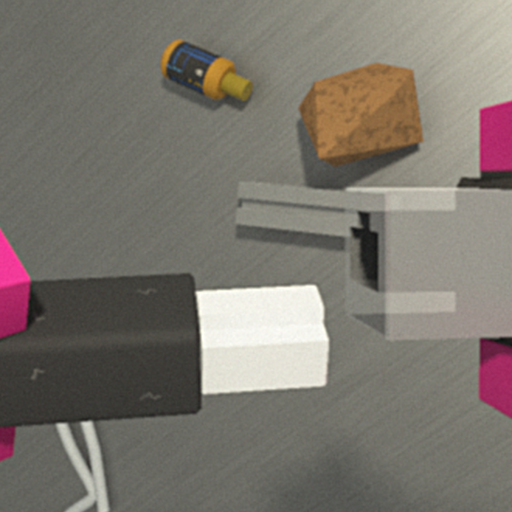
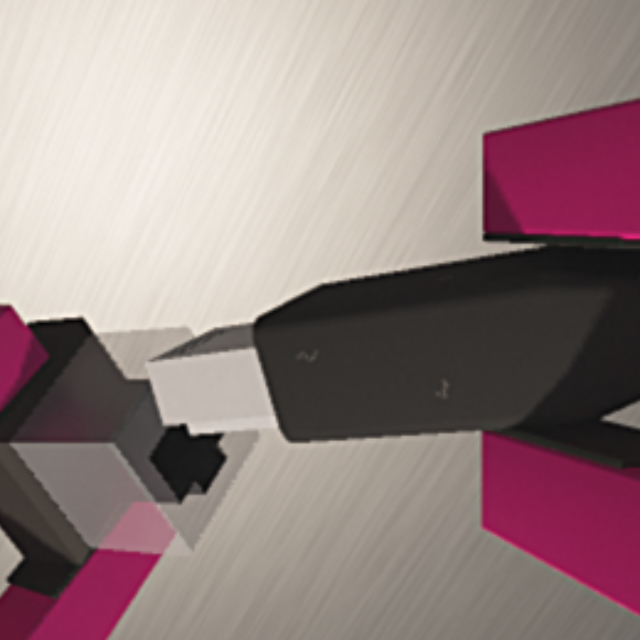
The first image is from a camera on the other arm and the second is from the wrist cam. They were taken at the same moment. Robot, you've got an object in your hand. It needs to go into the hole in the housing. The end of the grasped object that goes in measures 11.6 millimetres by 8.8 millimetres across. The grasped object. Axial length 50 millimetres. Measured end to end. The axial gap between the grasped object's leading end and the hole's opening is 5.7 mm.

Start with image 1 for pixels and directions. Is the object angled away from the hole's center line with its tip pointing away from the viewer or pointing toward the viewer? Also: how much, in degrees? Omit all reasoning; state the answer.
3° toward
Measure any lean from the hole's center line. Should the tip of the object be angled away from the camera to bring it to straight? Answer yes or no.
yes
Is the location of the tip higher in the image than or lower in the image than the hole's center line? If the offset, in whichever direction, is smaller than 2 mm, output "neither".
Lower
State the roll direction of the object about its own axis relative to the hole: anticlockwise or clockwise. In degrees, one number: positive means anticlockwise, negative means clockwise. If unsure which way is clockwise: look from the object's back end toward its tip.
-25
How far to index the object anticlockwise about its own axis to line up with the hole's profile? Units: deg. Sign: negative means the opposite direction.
25
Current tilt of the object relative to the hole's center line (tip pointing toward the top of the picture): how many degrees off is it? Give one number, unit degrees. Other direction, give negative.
2
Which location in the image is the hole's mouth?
(363, 257)
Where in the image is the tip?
(318, 333)
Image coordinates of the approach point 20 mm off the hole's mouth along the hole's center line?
(204, 259)
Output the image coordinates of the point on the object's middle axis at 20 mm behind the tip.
(156, 343)
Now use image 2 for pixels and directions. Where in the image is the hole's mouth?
(191, 439)
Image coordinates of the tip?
(188, 375)
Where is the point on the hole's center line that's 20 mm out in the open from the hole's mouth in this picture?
(341, 440)
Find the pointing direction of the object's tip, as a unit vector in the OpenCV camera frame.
[-0.70, 0.18, 0.69]
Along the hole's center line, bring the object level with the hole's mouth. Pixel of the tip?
(148, 376)
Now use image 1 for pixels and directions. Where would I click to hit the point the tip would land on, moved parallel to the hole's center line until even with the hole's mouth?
(363, 332)
